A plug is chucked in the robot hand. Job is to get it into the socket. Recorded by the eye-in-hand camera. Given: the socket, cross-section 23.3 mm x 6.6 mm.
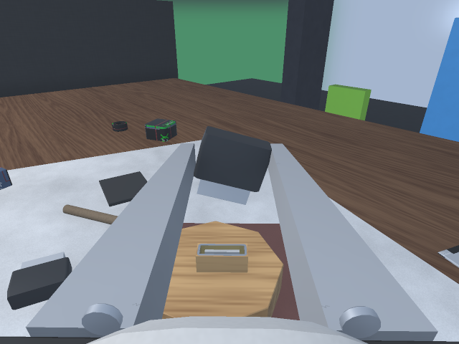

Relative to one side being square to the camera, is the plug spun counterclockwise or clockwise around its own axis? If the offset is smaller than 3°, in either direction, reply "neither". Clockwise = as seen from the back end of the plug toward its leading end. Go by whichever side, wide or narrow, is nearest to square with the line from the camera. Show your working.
Across its leading end, its midline runs from [197, 190] to [245, 201]
Square to the camera, that would run from [197, 189] to [245, 203]
So it's rolled about 7° counterclockwise
Answer: counterclockwise
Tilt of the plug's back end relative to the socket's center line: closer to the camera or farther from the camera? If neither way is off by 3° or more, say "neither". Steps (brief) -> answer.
If it were straight, the plug would be seen about 59° from end-on
It's seen about 59° from end-on
Its back end leans 59 - 59 = 0°
Answer: neither
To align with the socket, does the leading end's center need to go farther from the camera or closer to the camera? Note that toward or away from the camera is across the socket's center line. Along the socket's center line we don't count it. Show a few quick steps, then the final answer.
Leading end at [221, 196], socket at [222, 249]
Gap along the axis ≈ 35.1 mm
Pushed straight in, it lands at [222, 254]
Its miss has a component of 5.2 px closer to the camera
Scale that way ≈ 1.33 px/mm
Offset = 5.2 / 1.33 = 3.9 mm
Answer: farther
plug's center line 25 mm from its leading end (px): [236, 147]
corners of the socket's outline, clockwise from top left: [200, 245], [244, 245], [244, 254], [199, 253]
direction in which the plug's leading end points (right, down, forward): [-0.26, 0.86, 0.44]
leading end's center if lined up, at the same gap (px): [221, 191]
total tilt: 15°
